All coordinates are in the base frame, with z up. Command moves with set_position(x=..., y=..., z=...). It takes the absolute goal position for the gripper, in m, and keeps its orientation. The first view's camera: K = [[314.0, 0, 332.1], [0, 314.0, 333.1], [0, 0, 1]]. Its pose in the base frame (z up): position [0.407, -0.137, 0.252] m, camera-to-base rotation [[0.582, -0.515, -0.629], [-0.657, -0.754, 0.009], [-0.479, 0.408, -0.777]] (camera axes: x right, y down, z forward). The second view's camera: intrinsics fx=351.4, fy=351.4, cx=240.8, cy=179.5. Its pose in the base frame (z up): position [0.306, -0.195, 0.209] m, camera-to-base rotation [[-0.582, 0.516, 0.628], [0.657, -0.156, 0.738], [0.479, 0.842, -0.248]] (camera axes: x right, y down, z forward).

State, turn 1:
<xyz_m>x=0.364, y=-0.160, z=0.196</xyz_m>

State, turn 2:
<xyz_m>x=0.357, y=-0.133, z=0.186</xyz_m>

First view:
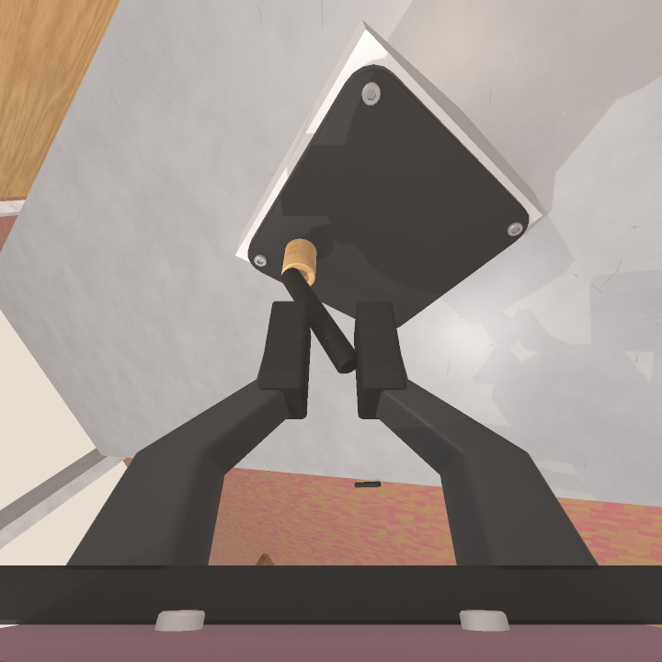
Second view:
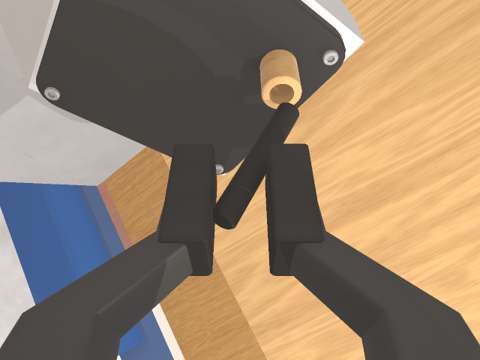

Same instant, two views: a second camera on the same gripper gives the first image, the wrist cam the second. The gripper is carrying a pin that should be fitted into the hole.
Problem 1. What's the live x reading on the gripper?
0.357
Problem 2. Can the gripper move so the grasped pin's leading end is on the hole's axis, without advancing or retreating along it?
set_position(x=0.356, y=-0.136, z=0.184)
